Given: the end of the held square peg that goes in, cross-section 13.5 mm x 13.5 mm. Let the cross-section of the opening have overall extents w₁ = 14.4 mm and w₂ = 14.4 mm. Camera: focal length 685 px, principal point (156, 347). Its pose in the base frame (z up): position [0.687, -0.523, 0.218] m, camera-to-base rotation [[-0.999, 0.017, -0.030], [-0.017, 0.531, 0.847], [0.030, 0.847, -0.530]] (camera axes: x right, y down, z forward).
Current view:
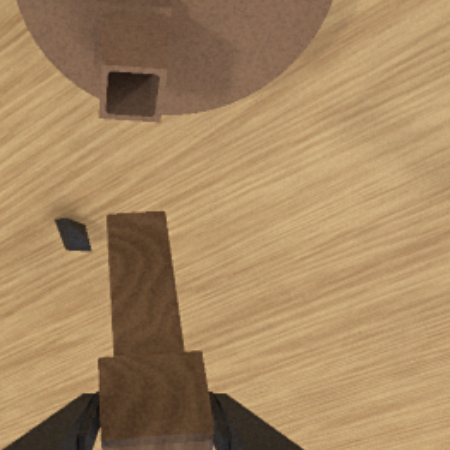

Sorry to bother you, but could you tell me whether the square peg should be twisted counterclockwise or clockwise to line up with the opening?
Clockwise
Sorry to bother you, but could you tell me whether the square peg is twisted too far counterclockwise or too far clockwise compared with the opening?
Counterclockwise
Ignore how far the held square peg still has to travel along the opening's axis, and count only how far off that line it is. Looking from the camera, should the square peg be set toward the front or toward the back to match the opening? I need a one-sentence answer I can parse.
It should be set toward the back.
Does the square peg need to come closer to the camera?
No.
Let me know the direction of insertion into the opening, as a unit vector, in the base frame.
[0.00, 0.00, -1.00]
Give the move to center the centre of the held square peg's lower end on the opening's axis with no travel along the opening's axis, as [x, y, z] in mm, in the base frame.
[0.5, 5.3, 0.0]
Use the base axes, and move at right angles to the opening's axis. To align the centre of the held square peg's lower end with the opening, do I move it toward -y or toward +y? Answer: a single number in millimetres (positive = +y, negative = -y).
5.3
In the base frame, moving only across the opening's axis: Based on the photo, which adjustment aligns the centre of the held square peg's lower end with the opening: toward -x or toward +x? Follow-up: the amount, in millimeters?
0.5 mm +x
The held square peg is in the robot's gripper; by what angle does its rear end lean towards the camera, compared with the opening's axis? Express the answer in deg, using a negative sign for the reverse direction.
8
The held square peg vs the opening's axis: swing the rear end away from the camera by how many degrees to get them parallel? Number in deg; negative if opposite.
8
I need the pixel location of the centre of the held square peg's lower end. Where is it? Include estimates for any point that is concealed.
(136, 233)
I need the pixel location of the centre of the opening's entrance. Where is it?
(132, 94)
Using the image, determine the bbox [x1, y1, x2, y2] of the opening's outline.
[105, 70, 160, 117]
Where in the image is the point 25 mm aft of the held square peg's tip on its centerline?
(144, 313)
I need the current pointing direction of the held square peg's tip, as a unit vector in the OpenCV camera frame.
[-0.08, -0.77, 0.63]
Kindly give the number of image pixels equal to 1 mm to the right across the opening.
3.5
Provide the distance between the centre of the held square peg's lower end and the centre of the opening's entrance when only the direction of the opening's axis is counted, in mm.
56.4
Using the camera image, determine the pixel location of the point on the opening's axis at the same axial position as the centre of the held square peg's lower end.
(134, 248)
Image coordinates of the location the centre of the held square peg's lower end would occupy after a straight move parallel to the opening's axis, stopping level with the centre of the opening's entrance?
(133, 78)
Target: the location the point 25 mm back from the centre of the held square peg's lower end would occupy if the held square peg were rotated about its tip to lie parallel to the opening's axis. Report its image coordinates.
(138, 323)
